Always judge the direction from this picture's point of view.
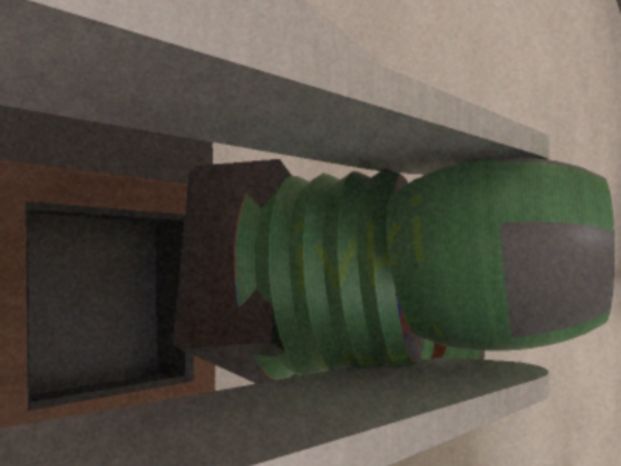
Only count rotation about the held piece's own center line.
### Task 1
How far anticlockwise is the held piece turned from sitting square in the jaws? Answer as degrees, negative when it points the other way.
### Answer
-19

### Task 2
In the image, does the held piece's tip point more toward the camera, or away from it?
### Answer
Away

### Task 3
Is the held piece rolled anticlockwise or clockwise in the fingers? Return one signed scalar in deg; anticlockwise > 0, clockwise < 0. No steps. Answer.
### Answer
-19
